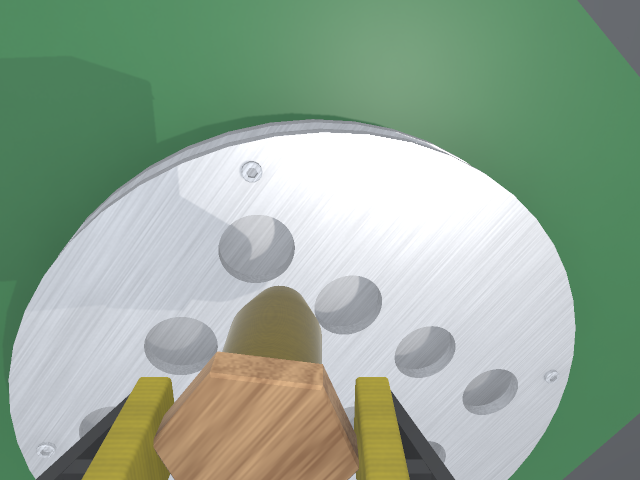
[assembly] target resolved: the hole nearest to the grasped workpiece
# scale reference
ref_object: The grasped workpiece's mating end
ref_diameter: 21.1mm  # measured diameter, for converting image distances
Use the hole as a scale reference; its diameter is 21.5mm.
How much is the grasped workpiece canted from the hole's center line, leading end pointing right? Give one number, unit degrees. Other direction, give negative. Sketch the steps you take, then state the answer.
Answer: Leading end at [280, 310]
30 mm back along its center line: [268, 385]
If it were straight, that would be at [294, 393]
The difference has a component of 24.4 px left
At about 5.12 px/mm, that's 24.4 / 5.12 = 4.8 mm
Its rear end leans asin(4.8 / 30) = 9° that way, so its leading end points right
Answer: +9

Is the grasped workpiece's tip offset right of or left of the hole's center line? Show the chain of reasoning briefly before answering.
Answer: Leading end at [280, 310], hole at [257, 250]
Gap along the axis ≈ 19.8 mm
Pushed straight in, it lands at [273, 273]
Its miss has a component of 13.4 px right
Scale that way ≈ 3.51 px/mm
Offset = 13.4 / 3.51 = 3.8 mm
Answer: Right

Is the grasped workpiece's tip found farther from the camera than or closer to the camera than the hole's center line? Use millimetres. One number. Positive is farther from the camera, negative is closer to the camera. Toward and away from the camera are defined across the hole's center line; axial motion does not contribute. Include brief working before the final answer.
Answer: Leading end at [280, 310], hole at [257, 250]
Gap along the axis ≈ 19.8 mm
Pushed straight in, it lands at [273, 273]
Its miss has a component of 25.2 px farther from the camera
Scale that way ≈ 3.1 px/mm
Offset = 25.2 / 3.1 = 8.1 mm
Answer: +8.1

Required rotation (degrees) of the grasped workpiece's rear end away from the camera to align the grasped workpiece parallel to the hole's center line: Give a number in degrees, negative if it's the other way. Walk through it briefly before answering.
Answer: Leading end at [280, 310]
30 mm back along its center line: [268, 385]
If it were straight, that would be at [294, 393]
The difference has a component of 10.9 px closer to the camera
At about 3.92 px/mm, that's 10.9 / 3.92 = 2.8 mm
Its rear end leans asin(2.8 / 30) = 5° that way, so its leading end points farther from the camera
Answer: +5
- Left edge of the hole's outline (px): [218, 255]
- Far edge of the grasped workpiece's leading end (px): [283, 334]
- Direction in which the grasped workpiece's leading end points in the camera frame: [0.00, -0.35, 0.94]
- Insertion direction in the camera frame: [-0.17, -0.42, 0.89]
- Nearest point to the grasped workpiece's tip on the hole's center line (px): [261, 285]
